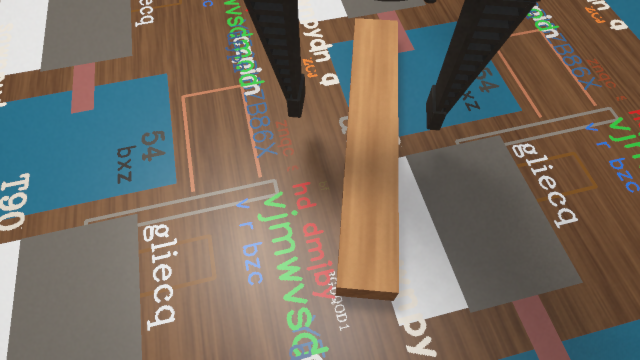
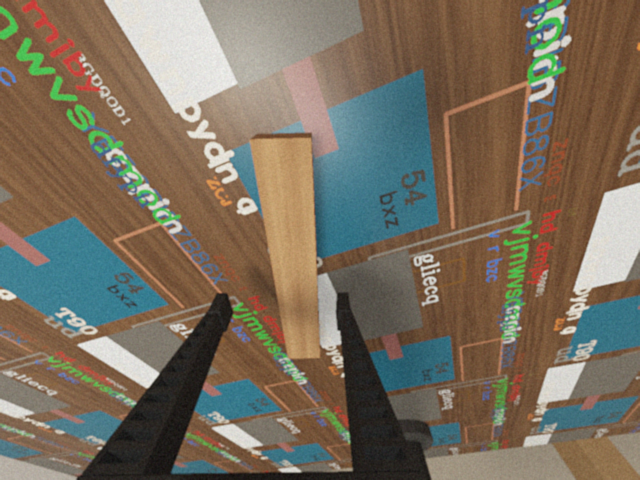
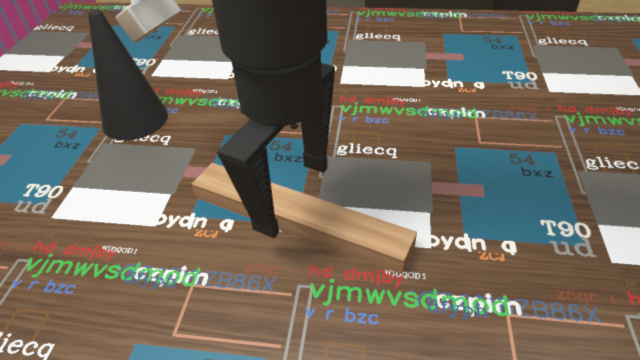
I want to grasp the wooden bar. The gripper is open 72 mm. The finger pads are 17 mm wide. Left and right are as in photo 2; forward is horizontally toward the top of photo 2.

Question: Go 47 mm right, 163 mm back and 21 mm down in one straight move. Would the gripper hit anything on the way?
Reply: No
